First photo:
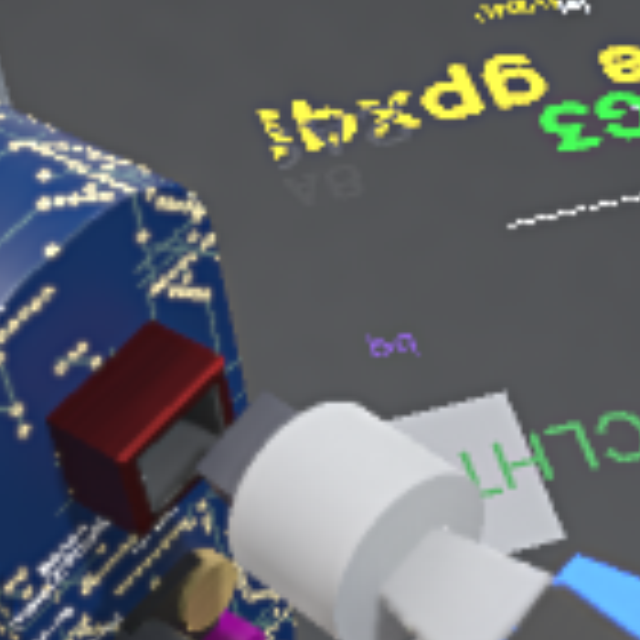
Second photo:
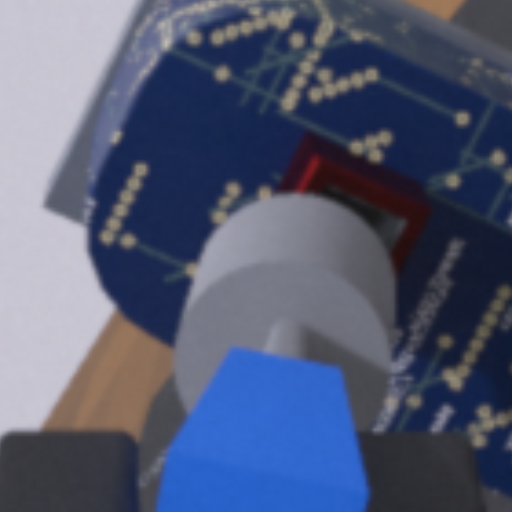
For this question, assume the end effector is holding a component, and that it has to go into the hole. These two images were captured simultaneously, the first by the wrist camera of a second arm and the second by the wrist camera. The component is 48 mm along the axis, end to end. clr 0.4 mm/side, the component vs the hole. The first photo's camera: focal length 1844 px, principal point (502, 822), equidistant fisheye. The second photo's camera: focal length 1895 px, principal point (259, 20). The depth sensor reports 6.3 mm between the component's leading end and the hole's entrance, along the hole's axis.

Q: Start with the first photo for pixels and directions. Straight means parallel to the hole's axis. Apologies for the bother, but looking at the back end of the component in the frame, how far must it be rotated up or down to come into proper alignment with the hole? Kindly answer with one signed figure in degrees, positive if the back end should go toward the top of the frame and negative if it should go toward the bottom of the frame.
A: +5°
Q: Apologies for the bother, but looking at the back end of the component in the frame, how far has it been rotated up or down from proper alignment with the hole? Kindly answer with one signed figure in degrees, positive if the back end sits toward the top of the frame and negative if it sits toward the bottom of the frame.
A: -5°
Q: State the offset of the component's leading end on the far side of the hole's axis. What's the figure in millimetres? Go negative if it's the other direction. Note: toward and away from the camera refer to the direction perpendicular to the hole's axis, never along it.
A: -3.2
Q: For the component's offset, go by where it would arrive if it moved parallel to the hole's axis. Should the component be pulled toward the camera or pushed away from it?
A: pushed
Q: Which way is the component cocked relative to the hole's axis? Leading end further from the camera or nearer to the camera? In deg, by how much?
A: Further, 9 deg
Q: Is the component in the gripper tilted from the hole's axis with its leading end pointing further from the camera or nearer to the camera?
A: Further
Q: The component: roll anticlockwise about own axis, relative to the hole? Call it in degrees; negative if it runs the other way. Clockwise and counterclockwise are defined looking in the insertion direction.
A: 16
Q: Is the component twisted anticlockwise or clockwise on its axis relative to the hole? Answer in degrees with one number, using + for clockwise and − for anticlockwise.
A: -16
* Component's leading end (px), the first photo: (243, 447)
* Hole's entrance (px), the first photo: (184, 450)
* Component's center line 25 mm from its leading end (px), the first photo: (479, 612)
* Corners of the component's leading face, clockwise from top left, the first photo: (262, 388), (291, 427), (224, 503), (192, 468)
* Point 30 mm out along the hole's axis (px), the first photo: (497, 629)
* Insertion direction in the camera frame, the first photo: [-0.81, -0.50, 0.29]
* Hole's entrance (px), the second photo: (338, 254)
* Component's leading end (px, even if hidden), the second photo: (302, 252)
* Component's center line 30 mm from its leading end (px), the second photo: (265, 457)
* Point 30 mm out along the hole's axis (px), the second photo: (387, 409)
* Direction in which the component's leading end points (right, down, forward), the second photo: [0.09, -0.28, 0.96]
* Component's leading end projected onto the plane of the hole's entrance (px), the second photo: (295, 226)
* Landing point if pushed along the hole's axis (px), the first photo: (181, 412)
